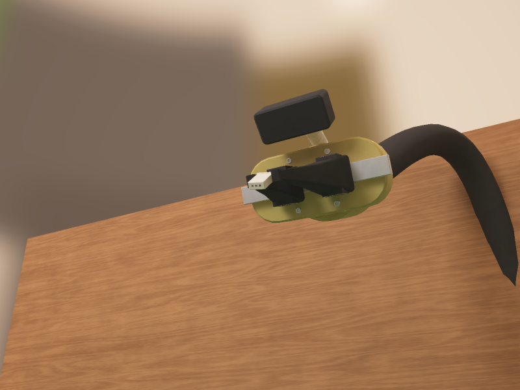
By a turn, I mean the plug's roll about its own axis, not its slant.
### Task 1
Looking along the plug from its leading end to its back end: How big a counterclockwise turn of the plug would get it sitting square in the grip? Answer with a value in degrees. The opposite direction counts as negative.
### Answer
9
